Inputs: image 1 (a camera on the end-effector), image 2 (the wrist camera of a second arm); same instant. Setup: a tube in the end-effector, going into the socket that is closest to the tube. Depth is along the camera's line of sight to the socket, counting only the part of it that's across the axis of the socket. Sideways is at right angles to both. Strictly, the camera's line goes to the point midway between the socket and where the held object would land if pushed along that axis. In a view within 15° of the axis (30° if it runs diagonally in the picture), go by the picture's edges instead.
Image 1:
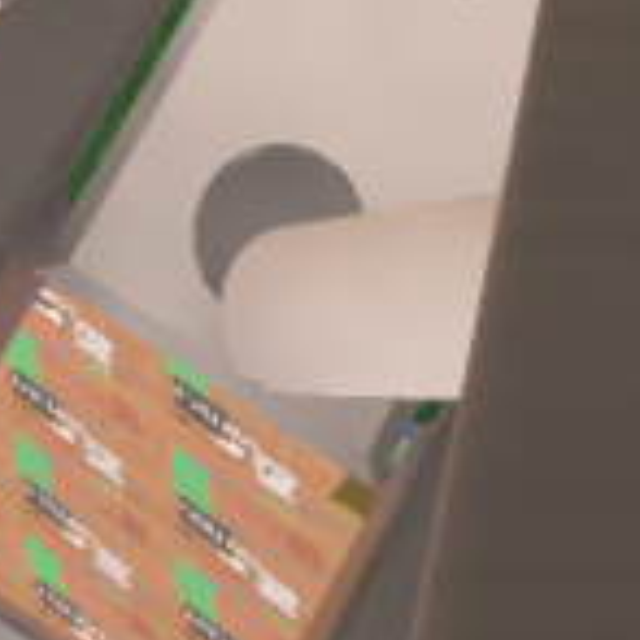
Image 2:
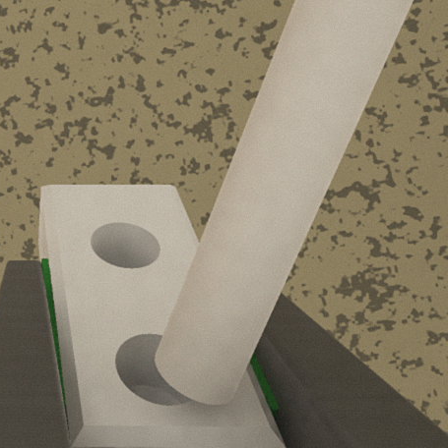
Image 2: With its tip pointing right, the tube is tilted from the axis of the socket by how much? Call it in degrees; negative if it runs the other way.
-9

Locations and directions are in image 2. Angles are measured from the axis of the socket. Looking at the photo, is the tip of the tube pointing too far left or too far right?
It's pointing too far left.

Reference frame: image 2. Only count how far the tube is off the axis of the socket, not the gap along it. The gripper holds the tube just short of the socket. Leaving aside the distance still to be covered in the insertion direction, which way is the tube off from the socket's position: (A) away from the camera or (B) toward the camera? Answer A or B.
B

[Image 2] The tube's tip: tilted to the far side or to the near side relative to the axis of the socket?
near side

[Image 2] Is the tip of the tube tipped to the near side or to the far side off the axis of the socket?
near side
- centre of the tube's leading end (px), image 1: [296, 309]
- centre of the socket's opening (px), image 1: [279, 234]
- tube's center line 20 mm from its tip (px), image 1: [389, 302]
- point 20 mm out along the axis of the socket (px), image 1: [274, 225]
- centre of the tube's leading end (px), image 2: [194, 373]
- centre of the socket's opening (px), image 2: [158, 367]
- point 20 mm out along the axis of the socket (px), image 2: [178, 254]
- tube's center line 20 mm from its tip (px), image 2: [250, 240]
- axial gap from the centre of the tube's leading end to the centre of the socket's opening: 0.32 cm
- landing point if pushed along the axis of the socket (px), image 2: [190, 389]
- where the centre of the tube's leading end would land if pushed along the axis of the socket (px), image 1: [297, 309]
